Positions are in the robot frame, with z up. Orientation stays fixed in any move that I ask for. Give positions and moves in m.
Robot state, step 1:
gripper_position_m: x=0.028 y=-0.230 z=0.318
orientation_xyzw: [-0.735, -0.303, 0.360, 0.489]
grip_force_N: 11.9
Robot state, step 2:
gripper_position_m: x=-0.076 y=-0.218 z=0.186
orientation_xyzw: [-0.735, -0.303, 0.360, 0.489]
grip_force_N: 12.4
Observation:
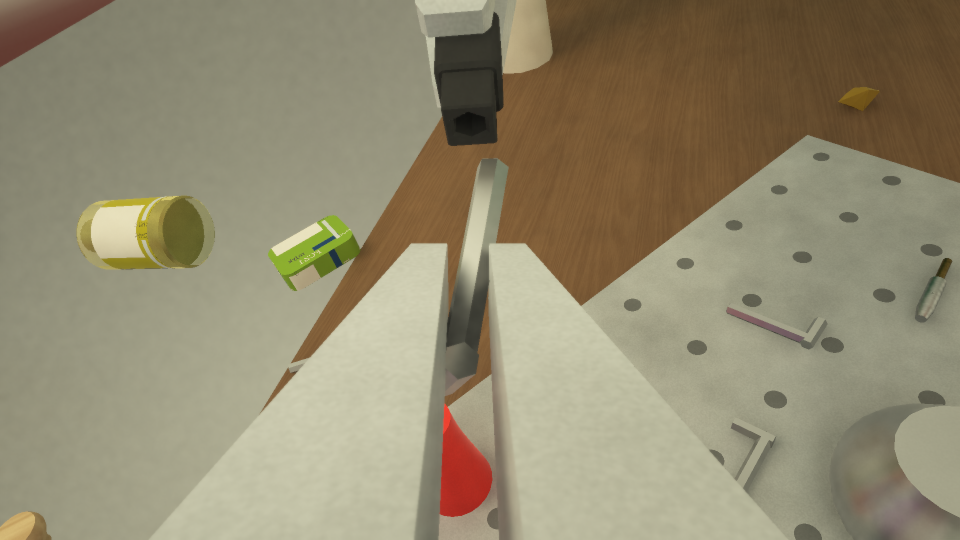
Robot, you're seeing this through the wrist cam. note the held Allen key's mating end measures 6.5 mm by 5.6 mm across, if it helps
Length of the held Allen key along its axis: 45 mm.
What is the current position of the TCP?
x=-0.076 y=-0.218 z=0.186

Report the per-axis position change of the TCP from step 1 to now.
x=-0.104 y=0.012 z=-0.132
